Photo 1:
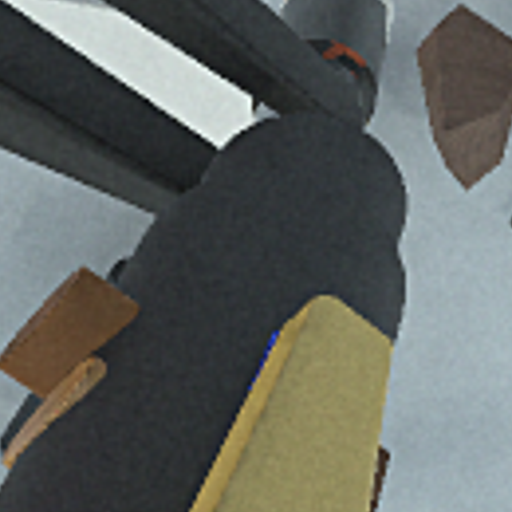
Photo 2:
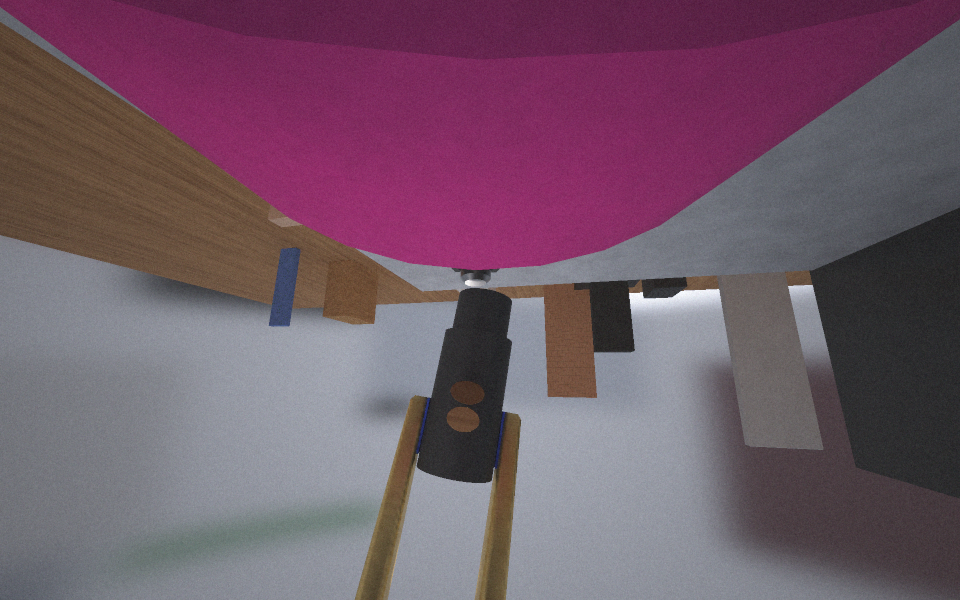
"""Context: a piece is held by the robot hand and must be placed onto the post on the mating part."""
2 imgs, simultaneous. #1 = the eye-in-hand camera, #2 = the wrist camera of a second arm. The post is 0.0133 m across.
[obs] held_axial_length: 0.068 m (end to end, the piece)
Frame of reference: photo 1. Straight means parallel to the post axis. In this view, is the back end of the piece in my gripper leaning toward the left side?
Yes

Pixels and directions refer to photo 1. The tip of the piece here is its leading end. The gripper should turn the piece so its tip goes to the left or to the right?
So the tip goes to the left.

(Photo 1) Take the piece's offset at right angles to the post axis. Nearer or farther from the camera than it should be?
nearer

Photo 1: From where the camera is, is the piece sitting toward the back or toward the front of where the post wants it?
front

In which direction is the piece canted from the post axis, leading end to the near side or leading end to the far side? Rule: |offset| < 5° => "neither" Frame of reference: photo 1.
Near side

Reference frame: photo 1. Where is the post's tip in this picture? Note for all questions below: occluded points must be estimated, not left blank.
(284, 208)

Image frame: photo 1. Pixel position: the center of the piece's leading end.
(305, 202)

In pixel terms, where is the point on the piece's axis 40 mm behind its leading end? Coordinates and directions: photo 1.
(211, 431)

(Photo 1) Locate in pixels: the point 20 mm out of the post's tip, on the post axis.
(263, 285)

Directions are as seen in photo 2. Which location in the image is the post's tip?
(475, 283)

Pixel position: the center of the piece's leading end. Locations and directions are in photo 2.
(485, 298)

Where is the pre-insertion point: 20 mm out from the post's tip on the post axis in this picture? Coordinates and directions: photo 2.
(474, 328)

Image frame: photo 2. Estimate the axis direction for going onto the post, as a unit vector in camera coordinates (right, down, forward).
[0.01, -0.95, 0.31]

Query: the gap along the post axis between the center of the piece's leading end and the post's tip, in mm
7 mm

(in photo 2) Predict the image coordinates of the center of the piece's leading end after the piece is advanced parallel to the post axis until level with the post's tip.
(485, 283)

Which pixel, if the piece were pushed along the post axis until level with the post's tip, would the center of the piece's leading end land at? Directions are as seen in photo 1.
(311, 179)

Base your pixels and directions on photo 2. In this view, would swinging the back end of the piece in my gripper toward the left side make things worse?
Yes
